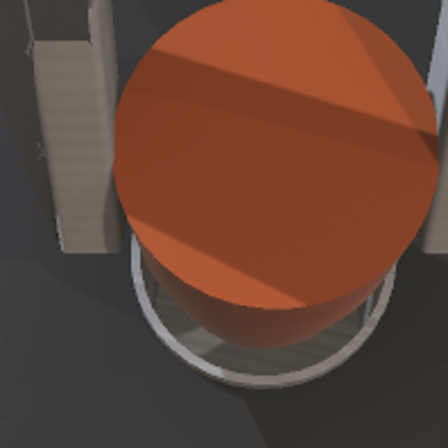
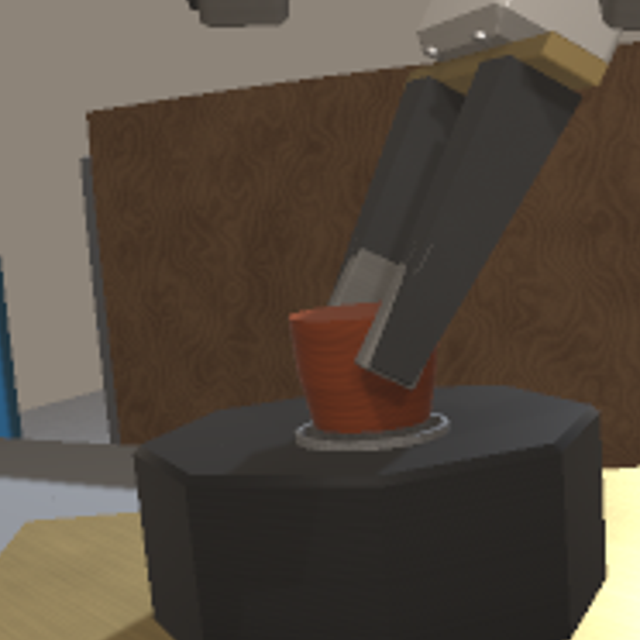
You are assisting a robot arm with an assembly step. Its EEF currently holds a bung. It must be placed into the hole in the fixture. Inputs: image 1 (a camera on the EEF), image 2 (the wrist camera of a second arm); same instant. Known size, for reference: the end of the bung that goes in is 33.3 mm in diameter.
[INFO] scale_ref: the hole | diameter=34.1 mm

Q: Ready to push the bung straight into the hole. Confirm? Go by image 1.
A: Yes. It's lined up and straight, so slide it straight in.
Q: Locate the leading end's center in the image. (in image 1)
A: [264, 249]
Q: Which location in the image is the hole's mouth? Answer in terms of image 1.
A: [263, 254]
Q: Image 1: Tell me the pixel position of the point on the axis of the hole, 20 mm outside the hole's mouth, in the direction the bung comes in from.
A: [271, 184]
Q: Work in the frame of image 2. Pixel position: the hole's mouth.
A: [371, 425]
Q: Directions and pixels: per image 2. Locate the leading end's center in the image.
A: [372, 420]
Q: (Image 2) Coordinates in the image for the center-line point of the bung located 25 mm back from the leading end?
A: [363, 316]
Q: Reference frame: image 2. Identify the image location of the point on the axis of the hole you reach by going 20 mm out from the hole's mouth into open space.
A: [364, 342]
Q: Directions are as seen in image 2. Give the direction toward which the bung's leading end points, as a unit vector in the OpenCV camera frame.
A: [0.08, 0.98, 0.20]
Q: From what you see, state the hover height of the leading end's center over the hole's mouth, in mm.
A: 1.3 mm
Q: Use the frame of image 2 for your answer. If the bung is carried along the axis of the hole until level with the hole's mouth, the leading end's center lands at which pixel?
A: [372, 425]
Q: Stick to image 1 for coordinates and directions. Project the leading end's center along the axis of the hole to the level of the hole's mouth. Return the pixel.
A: [263, 252]
